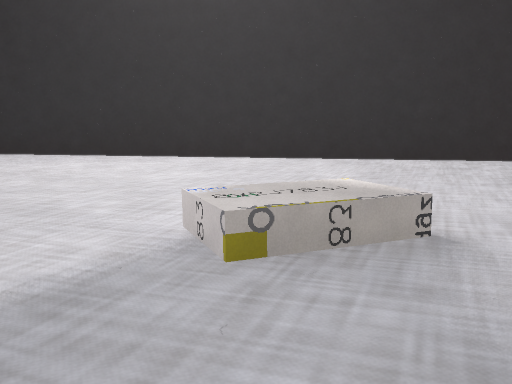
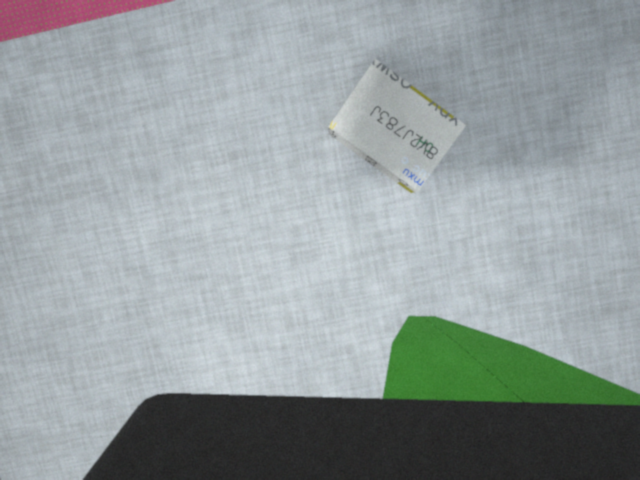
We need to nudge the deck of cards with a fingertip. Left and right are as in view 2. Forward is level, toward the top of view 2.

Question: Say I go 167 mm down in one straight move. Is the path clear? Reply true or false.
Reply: false
